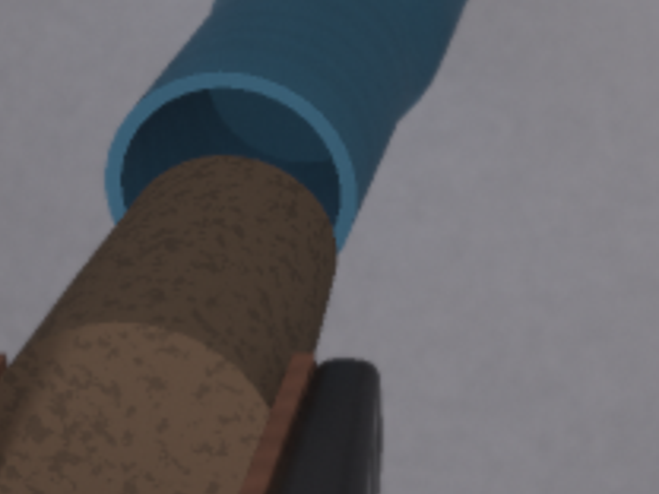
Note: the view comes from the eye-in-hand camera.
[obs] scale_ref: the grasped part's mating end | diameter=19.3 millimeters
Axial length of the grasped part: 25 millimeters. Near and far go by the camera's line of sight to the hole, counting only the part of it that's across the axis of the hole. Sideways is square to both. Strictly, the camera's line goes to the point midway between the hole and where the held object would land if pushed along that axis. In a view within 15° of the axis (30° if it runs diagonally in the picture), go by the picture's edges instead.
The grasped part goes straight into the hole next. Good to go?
No. Move the grasped part 2.7 mm left and 2.2 mm away from the camera. Then slide it straight in.
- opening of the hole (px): [230, 189]
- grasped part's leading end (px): [231, 251]
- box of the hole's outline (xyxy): [121, 88, 340, 288]
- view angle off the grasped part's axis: 35°
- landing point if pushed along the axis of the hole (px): [268, 184]
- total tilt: 2°
